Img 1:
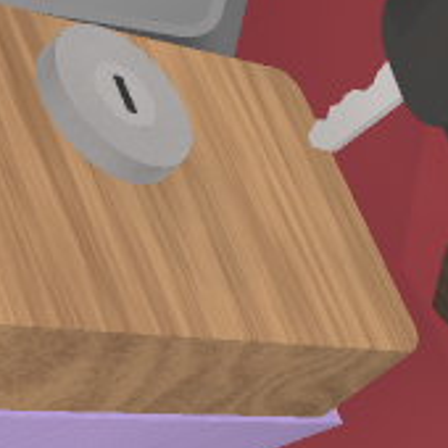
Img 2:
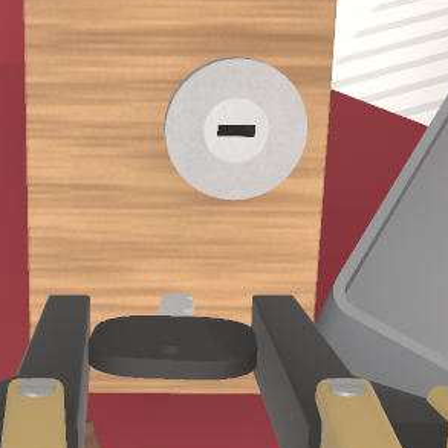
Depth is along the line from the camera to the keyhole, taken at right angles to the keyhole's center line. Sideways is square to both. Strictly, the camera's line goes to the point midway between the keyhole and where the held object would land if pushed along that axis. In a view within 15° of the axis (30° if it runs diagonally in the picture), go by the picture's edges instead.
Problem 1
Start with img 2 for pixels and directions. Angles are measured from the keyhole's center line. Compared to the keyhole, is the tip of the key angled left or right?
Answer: Right.
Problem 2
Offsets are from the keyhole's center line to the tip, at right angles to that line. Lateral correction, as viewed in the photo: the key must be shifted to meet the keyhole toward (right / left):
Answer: Right
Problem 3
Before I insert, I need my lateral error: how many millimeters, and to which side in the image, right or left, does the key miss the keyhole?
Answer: 11.3 mm, left
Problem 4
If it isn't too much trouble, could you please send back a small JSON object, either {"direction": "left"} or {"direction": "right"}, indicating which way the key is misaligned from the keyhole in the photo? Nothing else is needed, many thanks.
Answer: {"direction": "left"}
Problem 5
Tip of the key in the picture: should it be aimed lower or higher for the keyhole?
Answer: higher
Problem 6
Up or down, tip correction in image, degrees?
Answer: Up 6°
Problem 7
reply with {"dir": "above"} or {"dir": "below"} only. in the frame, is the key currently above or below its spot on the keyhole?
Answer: {"dir": "below"}
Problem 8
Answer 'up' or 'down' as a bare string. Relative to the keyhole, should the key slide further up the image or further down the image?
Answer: up
